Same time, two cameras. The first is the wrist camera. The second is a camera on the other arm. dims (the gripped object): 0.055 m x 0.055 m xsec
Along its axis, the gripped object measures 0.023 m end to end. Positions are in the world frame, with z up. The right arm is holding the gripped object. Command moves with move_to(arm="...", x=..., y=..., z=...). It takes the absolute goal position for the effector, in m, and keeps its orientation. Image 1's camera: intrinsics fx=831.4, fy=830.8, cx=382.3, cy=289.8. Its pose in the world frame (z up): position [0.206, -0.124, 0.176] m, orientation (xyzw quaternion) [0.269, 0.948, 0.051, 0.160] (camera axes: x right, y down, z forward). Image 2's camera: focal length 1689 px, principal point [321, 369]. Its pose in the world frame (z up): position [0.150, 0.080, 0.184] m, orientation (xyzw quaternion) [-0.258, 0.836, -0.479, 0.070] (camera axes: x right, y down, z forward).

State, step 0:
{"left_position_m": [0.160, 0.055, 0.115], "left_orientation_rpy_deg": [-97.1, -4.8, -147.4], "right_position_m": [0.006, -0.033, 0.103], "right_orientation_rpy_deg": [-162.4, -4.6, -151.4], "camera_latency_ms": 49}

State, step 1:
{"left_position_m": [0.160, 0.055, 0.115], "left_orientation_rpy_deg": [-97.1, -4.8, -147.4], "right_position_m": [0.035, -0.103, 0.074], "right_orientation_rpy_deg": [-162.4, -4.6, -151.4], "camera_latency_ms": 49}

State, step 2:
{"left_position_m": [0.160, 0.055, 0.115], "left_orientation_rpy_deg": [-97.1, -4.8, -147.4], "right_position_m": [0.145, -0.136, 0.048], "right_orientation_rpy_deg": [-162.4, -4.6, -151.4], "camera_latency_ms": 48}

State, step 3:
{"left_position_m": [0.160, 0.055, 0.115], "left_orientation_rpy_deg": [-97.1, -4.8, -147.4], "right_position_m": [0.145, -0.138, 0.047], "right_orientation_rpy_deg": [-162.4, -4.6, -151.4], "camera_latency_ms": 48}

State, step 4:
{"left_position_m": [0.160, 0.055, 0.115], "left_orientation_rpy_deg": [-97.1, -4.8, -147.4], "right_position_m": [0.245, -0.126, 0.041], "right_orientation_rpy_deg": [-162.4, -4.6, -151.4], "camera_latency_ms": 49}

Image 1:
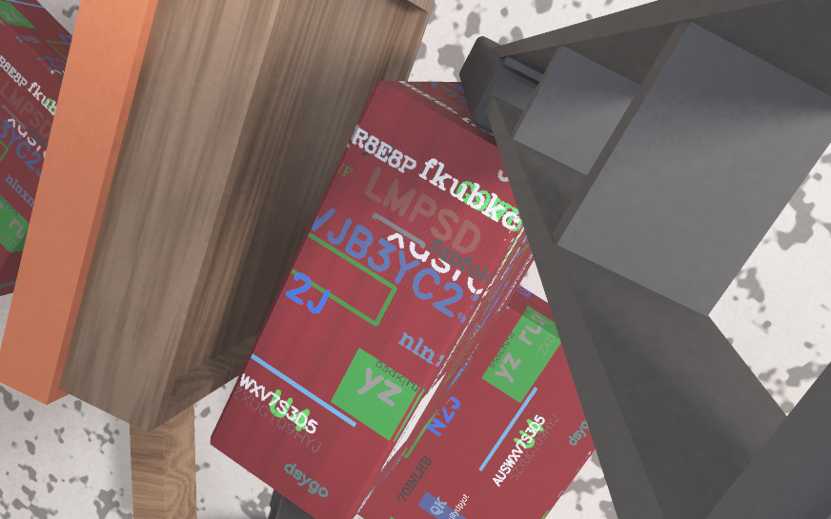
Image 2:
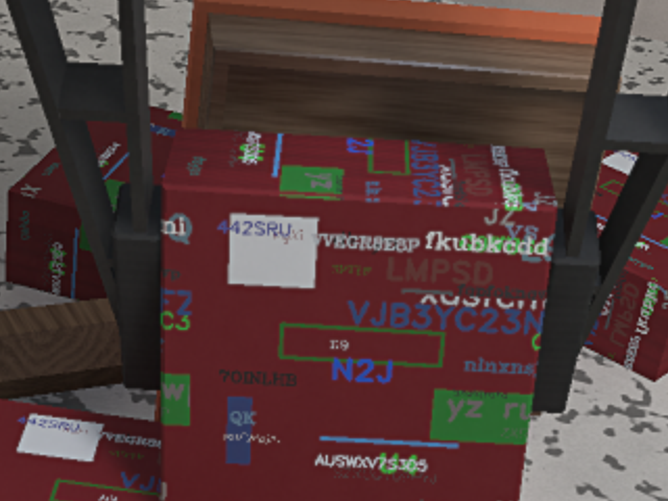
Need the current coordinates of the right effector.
[0.245, -0.126, 0.041]
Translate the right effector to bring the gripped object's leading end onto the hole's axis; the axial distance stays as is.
move_to(arm="right", x=0.239, y=-0.130, z=0.046)
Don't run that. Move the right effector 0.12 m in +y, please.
move_to(arm="right", x=0.245, y=-0.006, z=0.041)
